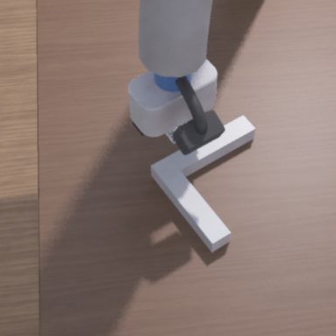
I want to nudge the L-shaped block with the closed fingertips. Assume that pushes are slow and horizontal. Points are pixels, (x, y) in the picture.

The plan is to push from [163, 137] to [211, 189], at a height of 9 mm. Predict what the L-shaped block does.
It slides along with almost no turn.
